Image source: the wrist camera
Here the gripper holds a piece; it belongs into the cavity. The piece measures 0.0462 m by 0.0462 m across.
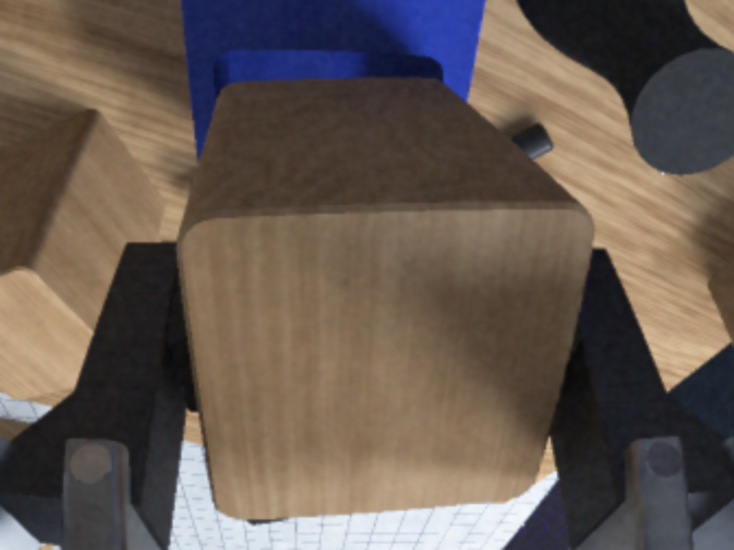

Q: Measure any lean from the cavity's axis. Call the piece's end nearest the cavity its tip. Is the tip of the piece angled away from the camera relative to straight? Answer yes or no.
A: yes

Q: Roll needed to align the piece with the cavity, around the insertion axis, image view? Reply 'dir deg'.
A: cw 2

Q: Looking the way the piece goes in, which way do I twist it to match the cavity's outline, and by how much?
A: Clockwise, 2°

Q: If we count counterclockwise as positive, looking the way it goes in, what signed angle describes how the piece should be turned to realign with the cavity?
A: -2°

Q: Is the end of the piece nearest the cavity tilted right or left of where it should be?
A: left

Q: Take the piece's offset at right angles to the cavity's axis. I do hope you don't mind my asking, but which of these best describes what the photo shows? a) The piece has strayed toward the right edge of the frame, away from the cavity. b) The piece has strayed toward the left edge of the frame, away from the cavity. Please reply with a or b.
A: a

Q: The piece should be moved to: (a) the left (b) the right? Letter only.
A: a
